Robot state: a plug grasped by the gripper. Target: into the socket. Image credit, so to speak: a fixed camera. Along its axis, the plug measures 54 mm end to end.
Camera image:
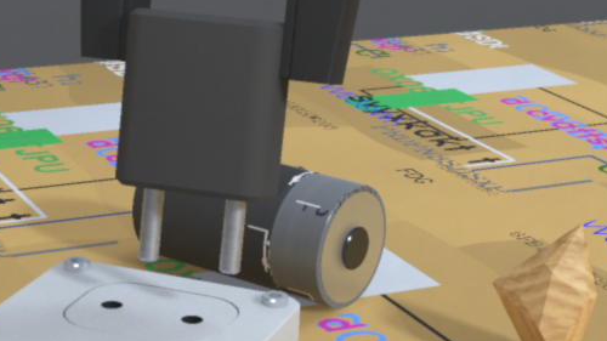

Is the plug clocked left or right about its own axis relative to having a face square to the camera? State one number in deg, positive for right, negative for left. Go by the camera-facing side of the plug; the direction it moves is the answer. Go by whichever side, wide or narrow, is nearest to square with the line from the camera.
-21
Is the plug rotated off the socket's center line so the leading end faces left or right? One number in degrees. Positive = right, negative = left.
-4
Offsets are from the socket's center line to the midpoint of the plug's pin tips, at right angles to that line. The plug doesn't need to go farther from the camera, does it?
No, it doesn't.
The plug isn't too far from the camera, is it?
Yes, it is.
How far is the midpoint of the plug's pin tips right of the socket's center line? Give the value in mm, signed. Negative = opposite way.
8
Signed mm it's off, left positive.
-8 mm
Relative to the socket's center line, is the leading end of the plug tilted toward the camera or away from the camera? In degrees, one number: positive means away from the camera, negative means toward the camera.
-13
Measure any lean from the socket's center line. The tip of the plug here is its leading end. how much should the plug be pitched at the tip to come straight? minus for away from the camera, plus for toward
-13°
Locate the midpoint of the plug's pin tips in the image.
(188, 266)
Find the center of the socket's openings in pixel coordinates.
(151, 312)
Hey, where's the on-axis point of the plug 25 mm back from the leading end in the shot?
(199, 150)
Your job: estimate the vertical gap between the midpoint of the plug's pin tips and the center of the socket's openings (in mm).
10
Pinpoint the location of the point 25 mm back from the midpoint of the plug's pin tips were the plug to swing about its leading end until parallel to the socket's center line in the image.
(190, 155)
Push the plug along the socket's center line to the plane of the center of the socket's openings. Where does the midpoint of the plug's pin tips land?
(187, 308)
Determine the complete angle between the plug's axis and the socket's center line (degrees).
14
